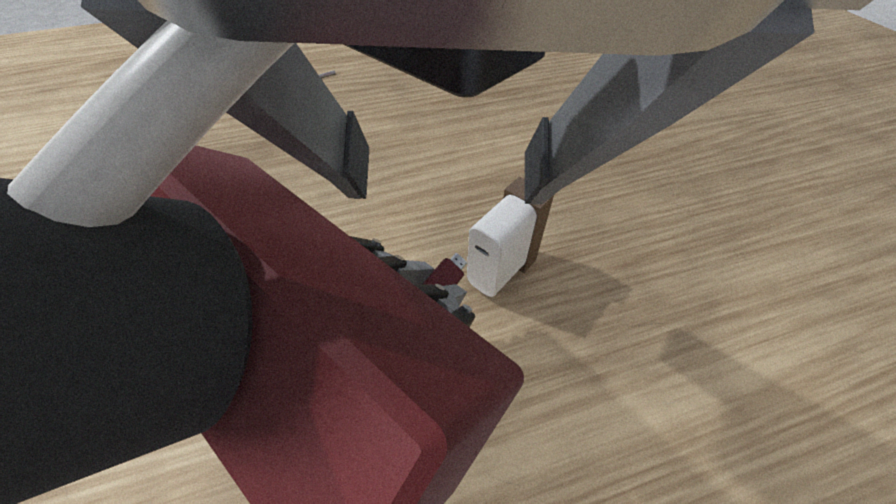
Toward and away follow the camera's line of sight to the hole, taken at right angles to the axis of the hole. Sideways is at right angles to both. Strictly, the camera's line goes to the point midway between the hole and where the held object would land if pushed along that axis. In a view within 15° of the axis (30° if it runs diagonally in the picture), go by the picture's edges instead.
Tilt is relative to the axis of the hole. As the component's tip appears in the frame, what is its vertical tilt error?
Tip tilted up
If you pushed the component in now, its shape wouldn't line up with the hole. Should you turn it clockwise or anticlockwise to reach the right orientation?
Turn it anticlockwise.
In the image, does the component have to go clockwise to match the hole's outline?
No.
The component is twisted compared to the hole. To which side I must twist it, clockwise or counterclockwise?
Counterclockwise
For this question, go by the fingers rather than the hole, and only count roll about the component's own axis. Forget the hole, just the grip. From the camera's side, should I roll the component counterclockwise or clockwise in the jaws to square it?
counterclockwise
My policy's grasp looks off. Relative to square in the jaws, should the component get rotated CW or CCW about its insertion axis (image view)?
CCW
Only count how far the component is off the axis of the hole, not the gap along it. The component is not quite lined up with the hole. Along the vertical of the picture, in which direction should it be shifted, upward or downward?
Downward
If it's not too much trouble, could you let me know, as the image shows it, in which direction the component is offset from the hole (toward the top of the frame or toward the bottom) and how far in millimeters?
Toward the top of the frame, 5 mm
